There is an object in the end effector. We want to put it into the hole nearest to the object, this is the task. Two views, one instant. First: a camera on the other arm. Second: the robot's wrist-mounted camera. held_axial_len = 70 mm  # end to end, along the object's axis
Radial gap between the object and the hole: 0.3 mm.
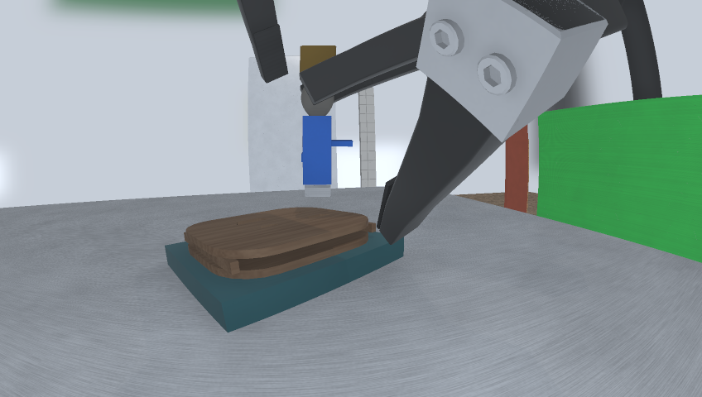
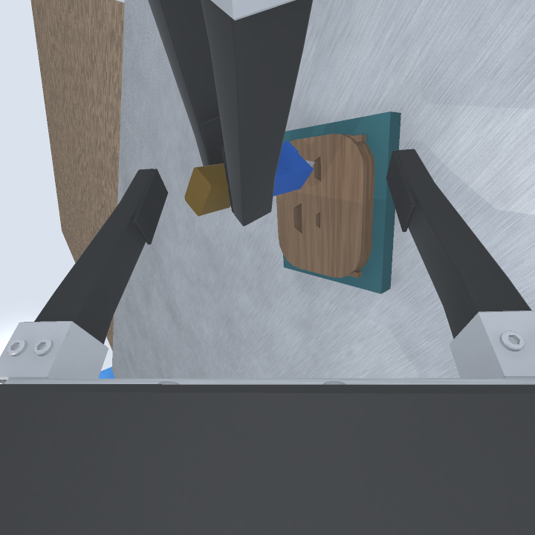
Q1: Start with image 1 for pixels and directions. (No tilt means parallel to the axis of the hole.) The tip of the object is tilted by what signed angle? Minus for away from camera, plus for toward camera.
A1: -9°
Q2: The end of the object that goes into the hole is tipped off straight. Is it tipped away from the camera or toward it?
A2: away
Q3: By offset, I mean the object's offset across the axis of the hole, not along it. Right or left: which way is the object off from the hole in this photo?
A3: It's off to the right.
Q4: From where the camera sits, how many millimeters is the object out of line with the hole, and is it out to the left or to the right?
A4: 1 mm, to the right
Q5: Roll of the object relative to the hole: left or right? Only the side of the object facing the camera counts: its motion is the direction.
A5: Left
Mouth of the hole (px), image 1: [316, 215]
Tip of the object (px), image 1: [317, 195]
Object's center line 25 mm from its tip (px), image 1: [317, 144]
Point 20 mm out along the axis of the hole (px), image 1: [315, 175]
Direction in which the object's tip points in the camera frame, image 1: [-0.02, 0.96, 0.28]
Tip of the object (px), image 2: [306, 169]
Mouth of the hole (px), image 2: [317, 168]
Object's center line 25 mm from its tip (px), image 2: [275, 175]
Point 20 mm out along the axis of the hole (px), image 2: [291, 170]
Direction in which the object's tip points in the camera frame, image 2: [0.65, -0.33, 0.68]
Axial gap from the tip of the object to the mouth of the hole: 10 mm
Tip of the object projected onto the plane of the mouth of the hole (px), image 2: [318, 168]
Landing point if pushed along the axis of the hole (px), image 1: [318, 215]
